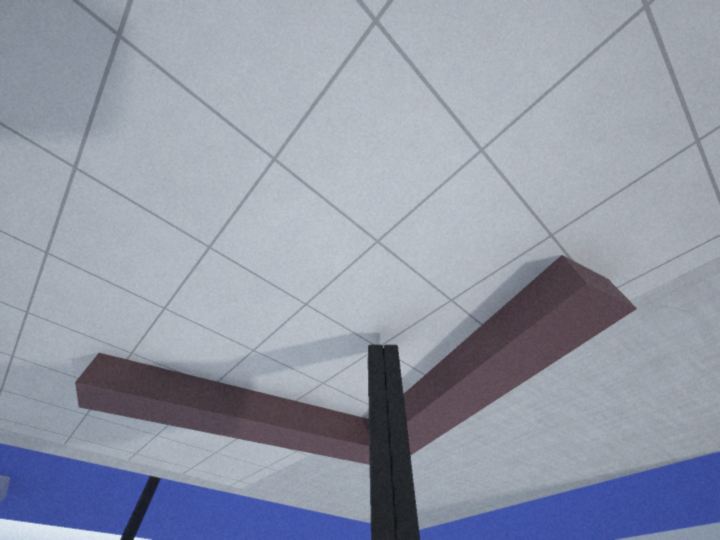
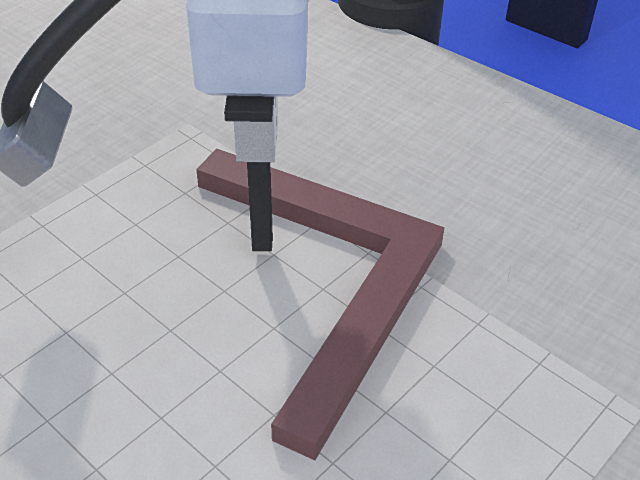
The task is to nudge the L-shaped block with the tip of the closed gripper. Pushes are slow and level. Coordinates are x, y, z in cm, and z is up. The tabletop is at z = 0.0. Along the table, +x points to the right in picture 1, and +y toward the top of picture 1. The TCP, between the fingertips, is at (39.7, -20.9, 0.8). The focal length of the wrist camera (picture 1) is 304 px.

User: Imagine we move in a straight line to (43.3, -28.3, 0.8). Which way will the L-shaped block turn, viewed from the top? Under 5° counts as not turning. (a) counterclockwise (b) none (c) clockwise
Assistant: c
